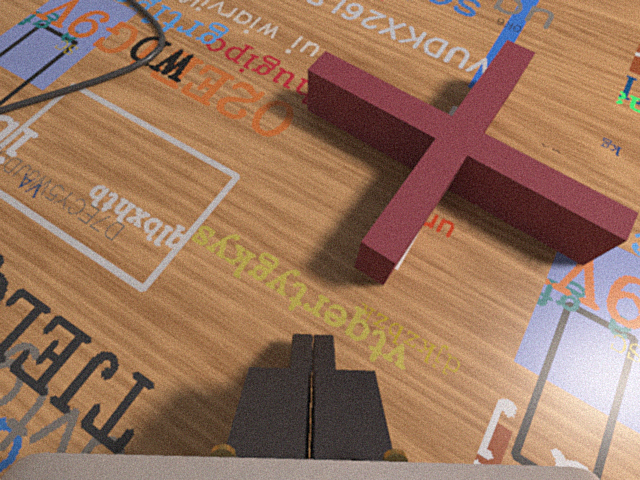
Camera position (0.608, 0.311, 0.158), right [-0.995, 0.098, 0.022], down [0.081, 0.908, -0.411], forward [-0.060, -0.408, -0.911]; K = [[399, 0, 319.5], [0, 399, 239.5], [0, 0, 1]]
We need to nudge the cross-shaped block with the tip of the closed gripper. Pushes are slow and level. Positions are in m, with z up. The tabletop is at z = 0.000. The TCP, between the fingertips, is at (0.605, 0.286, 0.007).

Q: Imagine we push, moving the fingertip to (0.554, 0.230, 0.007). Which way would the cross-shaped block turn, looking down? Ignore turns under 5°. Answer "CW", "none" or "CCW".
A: none

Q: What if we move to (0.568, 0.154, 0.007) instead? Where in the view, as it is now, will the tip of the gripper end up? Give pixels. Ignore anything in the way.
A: (360, 76)

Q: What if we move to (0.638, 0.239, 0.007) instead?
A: (222, 239)
